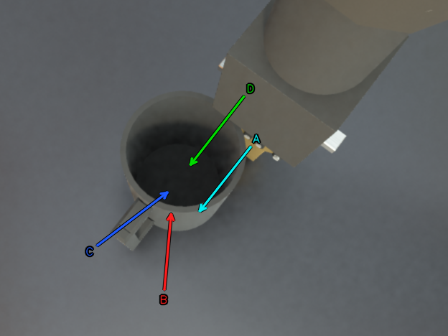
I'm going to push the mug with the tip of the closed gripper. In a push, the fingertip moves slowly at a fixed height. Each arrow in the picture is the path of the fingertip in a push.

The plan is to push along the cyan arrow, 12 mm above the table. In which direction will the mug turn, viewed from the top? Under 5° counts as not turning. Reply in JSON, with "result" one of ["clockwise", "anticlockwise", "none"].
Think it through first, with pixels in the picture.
The push goes from (250, 146) to (199, 210).
In the picture, it goes mostly down.
The center of mass is at (174, 179). Projected to the push's height, it's at (173, 188).
The push's line passes right of the center of mass.
Pushing down, right of the center of mass, turns it clockwise.
Answer: {"result": "clockwise"}
